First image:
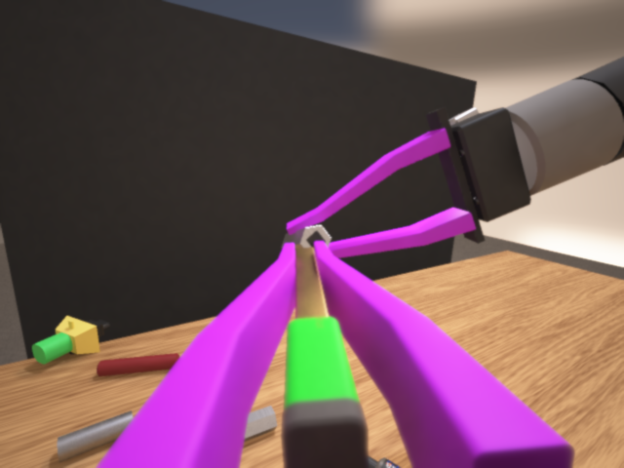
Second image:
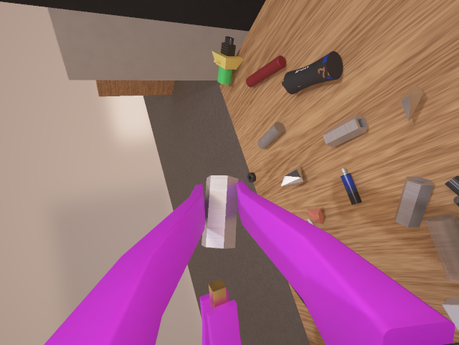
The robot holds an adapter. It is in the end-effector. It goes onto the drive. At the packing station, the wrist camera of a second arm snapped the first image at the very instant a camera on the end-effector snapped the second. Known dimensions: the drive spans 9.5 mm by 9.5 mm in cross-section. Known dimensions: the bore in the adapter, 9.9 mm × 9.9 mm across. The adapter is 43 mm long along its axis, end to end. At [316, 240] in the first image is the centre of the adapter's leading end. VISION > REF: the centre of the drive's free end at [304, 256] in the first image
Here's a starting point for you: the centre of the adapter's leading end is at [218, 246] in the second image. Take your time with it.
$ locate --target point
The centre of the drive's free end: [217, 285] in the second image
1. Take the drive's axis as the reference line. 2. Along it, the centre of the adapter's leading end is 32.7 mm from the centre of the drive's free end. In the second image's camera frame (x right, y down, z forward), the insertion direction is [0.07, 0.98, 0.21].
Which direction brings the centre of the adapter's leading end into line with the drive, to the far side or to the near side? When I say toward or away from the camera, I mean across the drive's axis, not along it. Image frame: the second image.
Far side

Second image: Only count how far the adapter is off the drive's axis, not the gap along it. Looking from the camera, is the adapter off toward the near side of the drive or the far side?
Near side

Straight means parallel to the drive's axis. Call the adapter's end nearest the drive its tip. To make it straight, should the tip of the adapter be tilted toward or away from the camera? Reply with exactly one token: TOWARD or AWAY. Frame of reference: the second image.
AWAY

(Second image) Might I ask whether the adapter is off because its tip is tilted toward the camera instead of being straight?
Yes

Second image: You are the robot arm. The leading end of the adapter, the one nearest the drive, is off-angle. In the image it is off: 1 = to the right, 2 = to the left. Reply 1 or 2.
2

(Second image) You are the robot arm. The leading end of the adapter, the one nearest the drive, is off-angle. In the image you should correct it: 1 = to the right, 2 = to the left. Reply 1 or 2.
1

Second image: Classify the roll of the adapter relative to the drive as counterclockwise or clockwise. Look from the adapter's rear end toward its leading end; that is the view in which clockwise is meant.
Clockwise

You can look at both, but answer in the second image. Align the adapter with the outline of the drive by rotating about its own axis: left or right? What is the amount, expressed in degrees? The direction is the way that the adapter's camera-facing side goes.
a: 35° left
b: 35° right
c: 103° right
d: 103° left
b
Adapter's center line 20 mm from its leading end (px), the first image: [305, 242]
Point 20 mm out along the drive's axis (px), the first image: [303, 246]
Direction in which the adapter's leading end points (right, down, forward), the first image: [0.36, -0.09, -0.93]
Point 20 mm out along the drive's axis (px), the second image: [214, 258]
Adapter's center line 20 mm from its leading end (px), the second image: [220, 213]
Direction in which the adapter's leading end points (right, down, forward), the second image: [-0.05, 0.98, -0.21]
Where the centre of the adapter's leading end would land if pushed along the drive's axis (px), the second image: [222, 292]
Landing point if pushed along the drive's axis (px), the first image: [320, 255]

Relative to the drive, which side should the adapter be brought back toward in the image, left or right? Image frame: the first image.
Left

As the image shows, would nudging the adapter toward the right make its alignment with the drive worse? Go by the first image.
Yes
